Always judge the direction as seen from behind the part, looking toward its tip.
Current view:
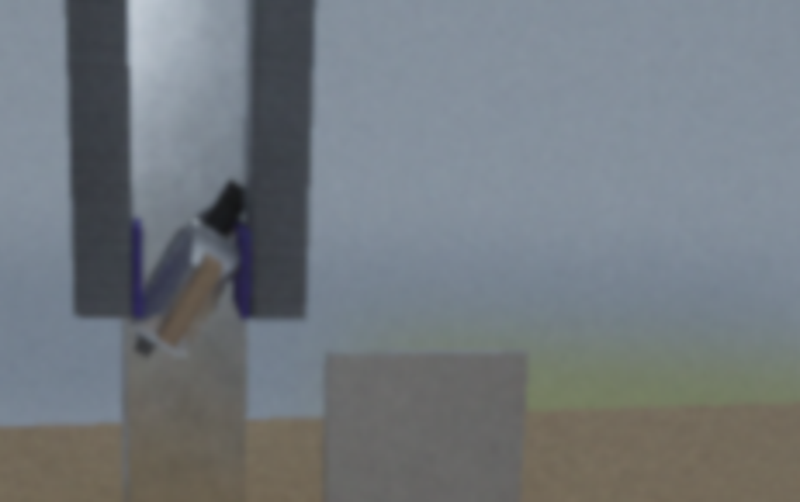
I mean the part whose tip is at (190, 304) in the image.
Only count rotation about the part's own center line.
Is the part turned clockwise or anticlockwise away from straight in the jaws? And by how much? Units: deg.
31.4° anticlockwise
